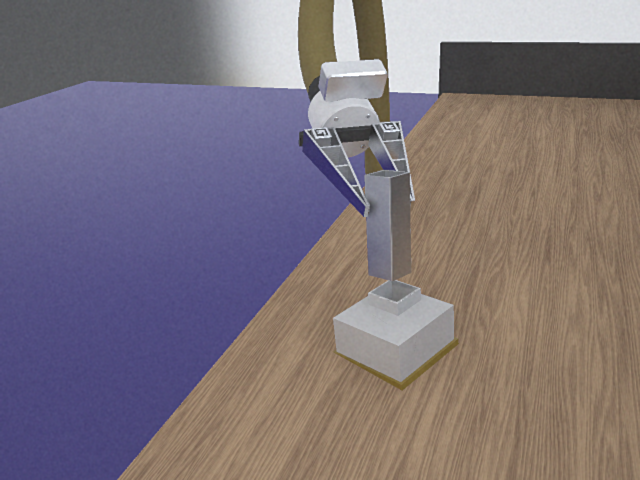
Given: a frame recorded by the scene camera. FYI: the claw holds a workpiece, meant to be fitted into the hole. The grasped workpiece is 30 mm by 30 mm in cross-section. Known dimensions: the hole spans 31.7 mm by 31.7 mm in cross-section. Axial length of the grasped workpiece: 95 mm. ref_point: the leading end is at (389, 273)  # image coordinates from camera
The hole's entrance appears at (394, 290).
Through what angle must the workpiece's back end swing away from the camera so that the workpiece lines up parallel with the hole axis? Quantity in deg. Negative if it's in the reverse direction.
-8
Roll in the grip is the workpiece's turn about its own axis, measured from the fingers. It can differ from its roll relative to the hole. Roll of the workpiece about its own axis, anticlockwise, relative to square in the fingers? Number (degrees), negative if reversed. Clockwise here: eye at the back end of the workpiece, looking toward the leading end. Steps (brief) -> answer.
Across its leading end, its midline runs from (377, 270) to (402, 276)
Square in the fingers, that would run from (383, 268) to (396, 278)
So it's rolled about 30° anticlockwise
Answer: 30
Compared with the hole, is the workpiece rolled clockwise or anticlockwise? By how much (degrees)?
1 degree anticlockwise
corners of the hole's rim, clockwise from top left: (370, 292), (391, 279), (417, 288), (397, 302)
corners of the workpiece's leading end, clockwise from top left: (367, 274), (387, 266), (412, 272), (392, 281)
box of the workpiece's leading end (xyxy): [367, 266, 412, 281]
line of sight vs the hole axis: 61 degrees
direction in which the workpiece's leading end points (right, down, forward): [0.06, 0.96, 0.28]
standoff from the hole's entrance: 18.3 mm
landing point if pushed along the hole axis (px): (390, 290)
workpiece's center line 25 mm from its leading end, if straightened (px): (388, 249)
